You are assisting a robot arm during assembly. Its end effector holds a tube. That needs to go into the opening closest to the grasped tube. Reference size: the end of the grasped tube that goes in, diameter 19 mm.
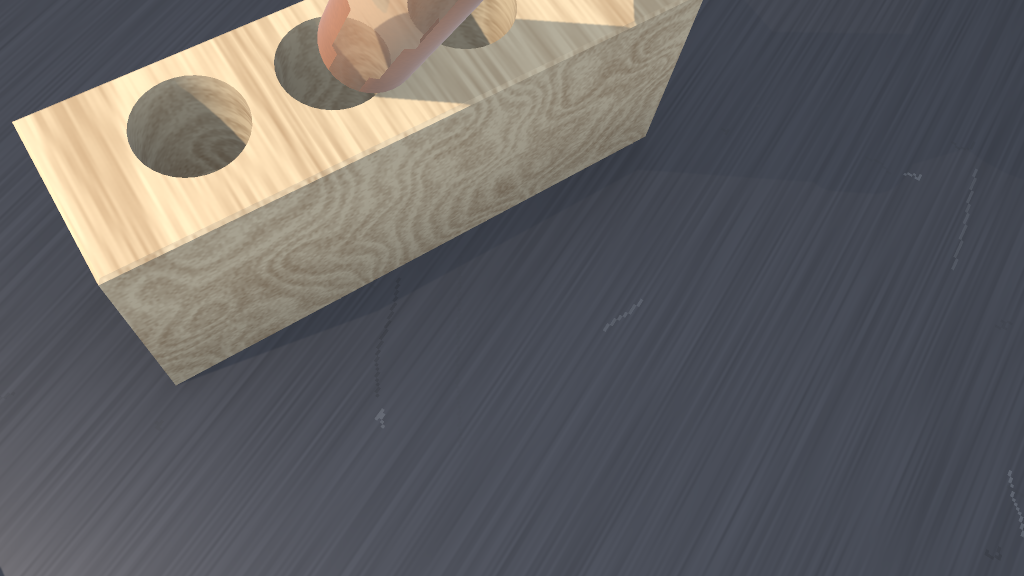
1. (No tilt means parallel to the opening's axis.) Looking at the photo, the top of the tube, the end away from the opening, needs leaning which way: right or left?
left
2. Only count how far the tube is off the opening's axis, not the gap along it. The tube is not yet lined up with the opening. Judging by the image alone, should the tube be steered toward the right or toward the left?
Toward the left
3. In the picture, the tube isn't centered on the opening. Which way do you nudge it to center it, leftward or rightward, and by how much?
Leftward, 6.9 mm
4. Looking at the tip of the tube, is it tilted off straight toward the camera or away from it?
Away
